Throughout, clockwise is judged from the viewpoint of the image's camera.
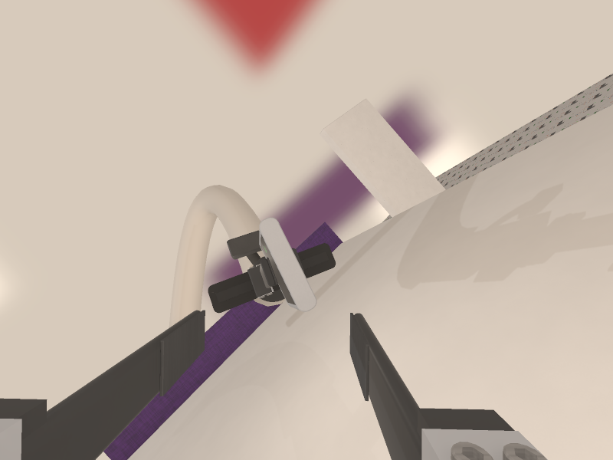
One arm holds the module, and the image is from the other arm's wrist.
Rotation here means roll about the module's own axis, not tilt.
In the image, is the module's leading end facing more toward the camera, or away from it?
toward
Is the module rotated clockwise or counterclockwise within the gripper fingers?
counterclockwise
